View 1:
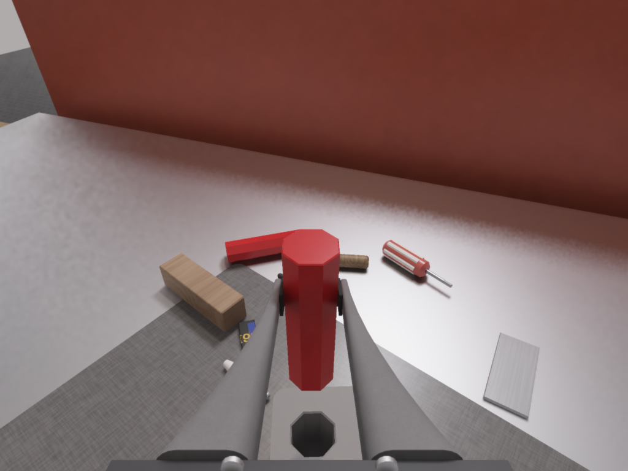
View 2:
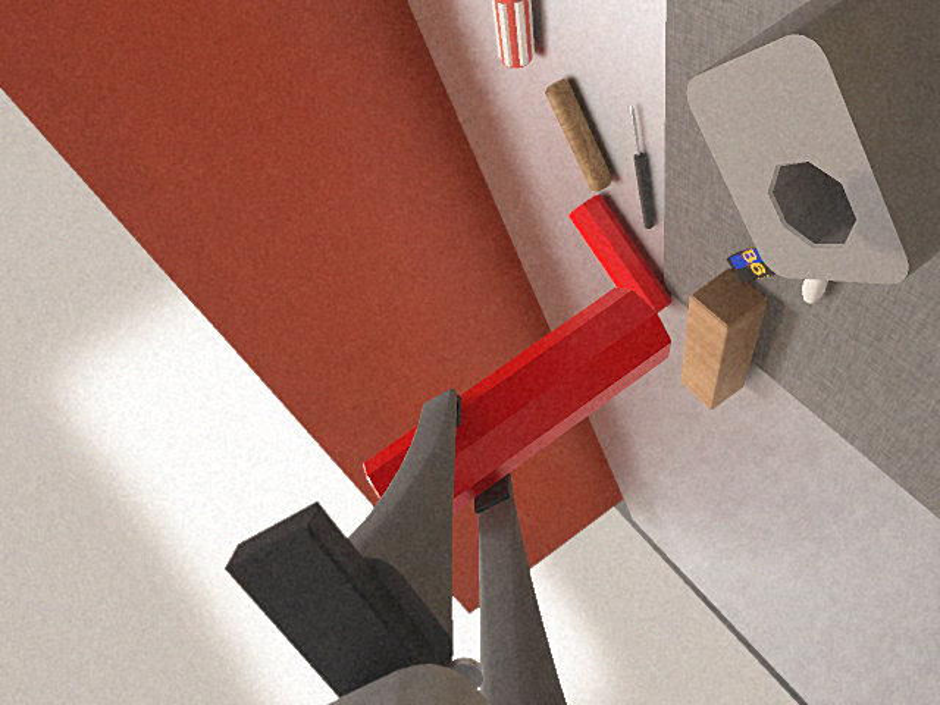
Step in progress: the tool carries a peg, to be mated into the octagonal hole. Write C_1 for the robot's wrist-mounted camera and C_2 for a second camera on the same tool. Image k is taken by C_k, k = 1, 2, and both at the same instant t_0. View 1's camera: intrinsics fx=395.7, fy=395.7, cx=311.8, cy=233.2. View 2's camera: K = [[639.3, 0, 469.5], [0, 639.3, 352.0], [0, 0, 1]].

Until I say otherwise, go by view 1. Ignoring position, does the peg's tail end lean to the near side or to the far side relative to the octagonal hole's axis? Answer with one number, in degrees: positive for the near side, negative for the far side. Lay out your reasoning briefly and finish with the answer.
If it were straight, the peg would be seen about 33° from end-on
It's seen about 33° from end-on
Its tail end leans 33 - 33 = 0°
=> 0
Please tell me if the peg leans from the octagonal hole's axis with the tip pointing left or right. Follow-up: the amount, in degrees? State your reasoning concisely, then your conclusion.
Tip at [311, 371]
50 mm back along its center line: [311, 312]
If it were straight, that would be at [311, 312]
The difference has a component of 0.0 px right
At about 2.04 px/mm, that's 0.0 / 2.04 = 0.0 mm
Its tail end leans asin(0.0 / 50) = 0° that way
=> 0°
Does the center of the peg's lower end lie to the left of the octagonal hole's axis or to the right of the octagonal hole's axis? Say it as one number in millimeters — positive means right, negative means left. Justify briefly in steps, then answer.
Tip at [311, 371], octagonal hole at [312, 433]
Gap along the axis ≈ 62.1 mm
Pushed straight in, it lands at [311, 426]
Its miss has a component of 1.6 px left
Scale that way ≈ 1.52 px/mm
Offset = 1.6 / 1.52 = 1.1 mm
=> -1.1
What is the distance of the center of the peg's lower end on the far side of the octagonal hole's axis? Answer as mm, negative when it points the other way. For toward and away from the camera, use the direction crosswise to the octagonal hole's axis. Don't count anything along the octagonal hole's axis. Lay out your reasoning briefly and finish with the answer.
View 1: tip at [311, 371], octagonal hole at [312, 433]
View 2: tip at [643, 321], octagonal hole at [809, 206]
Let g be the gap along the axis, d the offset away from view 1's camera, and s the offset to the right in view 1
s ≈ -1.0 mm
In view 1 it looks 31.2 mm out along the axis: 0.43 g + 0.9 d = 31.2
In view 2 it looks 53.0 mm out along the axis: 0.81 g + 0.54 d - 0.24 s = 53.0
Solving: g = 61.7 mm, d = 5.2 mm
=> 5.2
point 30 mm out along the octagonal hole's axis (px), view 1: [312, 409]
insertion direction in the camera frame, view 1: [0.00, 0.79, 0.61]
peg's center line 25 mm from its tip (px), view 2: [577, 368]
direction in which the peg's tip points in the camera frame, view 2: [0.82, -0.56, 0.12]
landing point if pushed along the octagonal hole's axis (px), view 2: [799, 210]
